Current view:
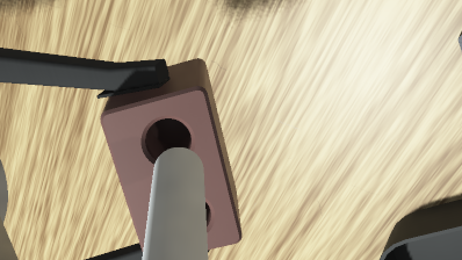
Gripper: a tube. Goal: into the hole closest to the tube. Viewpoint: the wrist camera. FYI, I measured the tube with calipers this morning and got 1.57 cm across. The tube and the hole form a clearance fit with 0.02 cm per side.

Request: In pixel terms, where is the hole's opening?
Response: x=168, y=142
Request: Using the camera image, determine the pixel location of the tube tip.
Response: x=178, y=171
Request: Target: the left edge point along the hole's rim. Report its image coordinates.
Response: x=145, y=140
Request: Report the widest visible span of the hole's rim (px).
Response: 47
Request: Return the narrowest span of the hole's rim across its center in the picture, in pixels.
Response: 45
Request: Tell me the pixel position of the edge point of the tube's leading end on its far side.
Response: x=176, y=194
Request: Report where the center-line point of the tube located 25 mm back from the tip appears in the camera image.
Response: x=177, y=202
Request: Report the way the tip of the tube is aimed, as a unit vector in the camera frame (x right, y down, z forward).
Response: [0.05, -0.49, 0.87]
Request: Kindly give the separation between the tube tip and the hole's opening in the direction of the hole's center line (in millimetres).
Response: 26.8
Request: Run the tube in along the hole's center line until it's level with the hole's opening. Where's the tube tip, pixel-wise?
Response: x=180, y=144
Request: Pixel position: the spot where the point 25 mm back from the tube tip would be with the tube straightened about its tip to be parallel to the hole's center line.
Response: x=176, y=202
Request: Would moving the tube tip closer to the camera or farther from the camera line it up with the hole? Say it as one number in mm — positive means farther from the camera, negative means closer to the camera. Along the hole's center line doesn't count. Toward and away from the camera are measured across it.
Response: -0.2
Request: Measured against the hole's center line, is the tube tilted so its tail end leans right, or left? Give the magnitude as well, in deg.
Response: 1° right
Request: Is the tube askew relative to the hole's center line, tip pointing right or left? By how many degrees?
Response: 1° left
